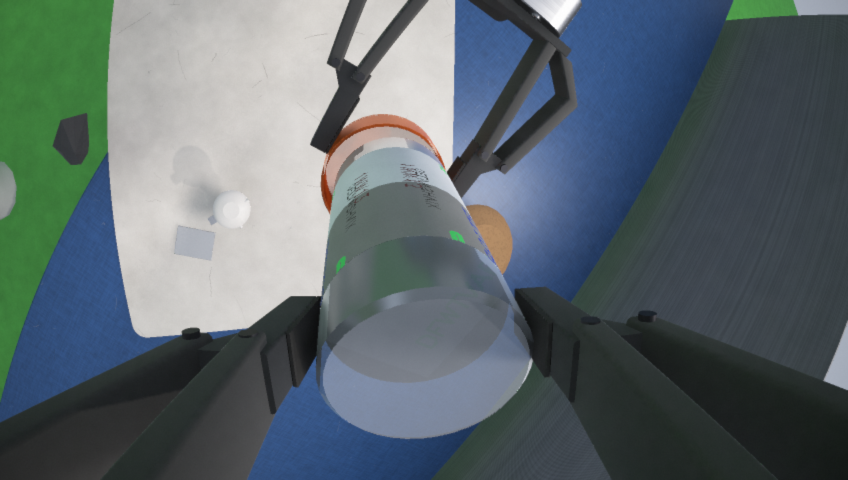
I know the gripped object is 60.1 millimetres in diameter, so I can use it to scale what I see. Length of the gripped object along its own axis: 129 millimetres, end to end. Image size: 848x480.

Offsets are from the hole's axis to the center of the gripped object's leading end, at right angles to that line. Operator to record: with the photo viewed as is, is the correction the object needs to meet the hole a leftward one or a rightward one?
Leftward
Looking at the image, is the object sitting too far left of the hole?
No
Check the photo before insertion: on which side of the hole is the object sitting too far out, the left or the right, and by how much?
The right, 3.2 mm
